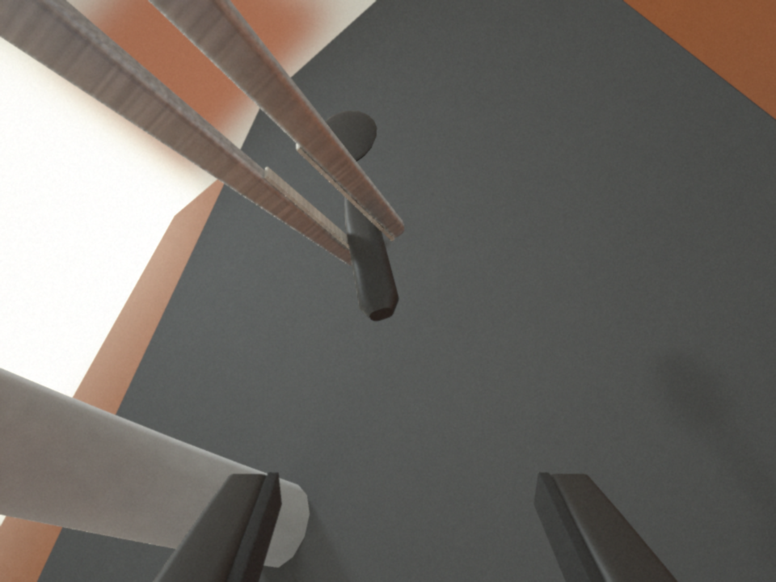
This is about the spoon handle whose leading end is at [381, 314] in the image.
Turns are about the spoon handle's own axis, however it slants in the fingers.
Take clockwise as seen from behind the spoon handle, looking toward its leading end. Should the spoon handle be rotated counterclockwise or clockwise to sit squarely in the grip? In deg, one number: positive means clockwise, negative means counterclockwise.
19.4
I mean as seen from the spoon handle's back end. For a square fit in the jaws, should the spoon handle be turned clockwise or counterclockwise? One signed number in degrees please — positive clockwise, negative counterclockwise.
19.4
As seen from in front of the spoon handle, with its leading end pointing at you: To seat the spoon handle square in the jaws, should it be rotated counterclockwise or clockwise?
Counterclockwise
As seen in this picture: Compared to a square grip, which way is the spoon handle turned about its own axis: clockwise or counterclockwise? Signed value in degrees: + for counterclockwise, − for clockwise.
-19.4
